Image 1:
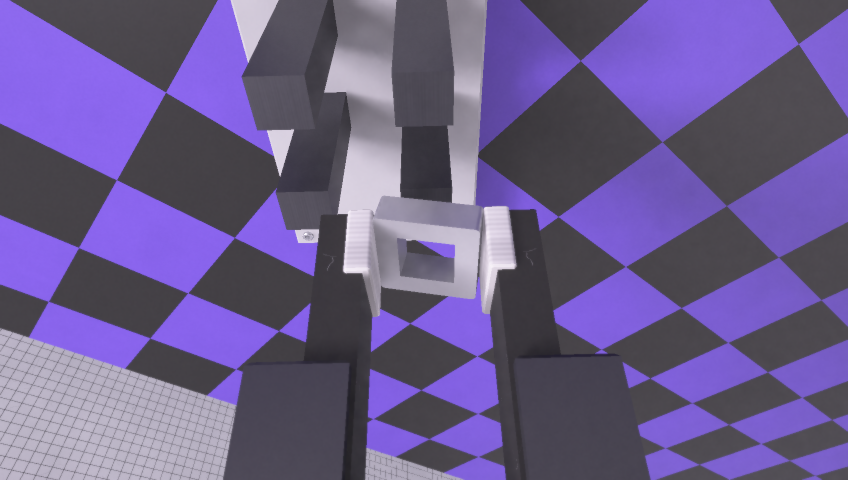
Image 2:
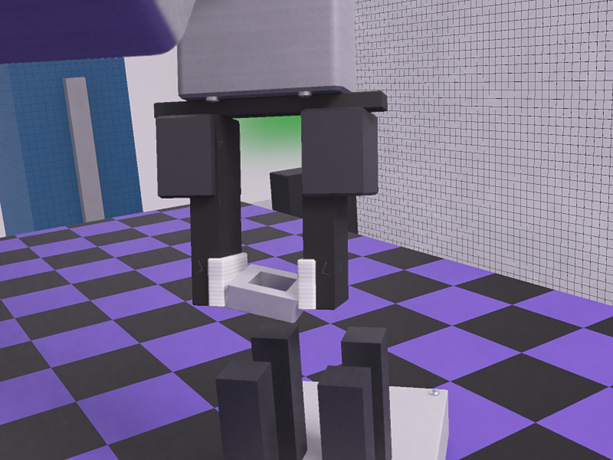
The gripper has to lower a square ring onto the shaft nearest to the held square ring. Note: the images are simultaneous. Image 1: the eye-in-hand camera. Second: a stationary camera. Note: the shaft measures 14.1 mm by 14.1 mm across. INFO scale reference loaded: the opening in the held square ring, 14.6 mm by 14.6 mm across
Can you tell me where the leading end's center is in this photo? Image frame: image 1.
(432, 237)

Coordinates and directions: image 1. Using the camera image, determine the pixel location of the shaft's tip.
(426, 208)

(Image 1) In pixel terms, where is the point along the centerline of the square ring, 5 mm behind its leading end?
(429, 250)

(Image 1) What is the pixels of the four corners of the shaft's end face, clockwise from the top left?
(400, 189), (452, 187), (451, 225), (402, 227)

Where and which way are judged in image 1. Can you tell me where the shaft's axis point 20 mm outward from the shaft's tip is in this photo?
(427, 260)

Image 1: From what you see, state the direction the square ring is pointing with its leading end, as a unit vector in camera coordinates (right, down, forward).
[0.18, -0.71, 0.68]

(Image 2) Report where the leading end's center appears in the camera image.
(270, 303)

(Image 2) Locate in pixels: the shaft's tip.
(274, 330)

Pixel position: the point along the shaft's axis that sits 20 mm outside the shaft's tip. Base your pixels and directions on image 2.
(270, 279)

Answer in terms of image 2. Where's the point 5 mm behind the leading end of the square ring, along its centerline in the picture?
(271, 290)

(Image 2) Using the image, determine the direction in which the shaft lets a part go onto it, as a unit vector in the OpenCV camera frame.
[0.07, 0.97, 0.24]

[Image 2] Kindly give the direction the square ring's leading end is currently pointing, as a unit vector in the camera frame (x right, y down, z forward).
[-0.13, 0.95, 0.28]

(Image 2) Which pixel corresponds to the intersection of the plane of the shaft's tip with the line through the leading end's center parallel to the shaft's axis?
(272, 329)

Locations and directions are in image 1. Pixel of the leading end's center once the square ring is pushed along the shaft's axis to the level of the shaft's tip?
(431, 210)

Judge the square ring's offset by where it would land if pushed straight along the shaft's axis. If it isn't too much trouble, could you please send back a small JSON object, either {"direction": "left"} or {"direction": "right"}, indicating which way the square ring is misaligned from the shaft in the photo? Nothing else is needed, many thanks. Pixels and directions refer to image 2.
{"direction": "left"}

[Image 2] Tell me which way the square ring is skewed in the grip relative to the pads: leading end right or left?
left

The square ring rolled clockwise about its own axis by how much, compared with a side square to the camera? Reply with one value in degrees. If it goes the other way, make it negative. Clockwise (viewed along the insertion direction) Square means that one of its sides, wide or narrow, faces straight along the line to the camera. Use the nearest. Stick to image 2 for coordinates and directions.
15.4

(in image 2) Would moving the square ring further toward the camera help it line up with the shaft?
Yes

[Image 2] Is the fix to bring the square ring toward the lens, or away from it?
Toward the lens, 1.5 mm.

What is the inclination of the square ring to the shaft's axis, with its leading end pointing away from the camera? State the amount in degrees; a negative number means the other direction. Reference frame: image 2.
3.3

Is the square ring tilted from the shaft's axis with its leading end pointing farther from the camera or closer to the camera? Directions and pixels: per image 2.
farther

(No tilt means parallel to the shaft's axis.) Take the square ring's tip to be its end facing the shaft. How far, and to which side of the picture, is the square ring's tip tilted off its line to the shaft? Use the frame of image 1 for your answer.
11.5° to the right

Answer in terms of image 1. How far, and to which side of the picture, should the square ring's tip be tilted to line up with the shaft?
11.5° to the left
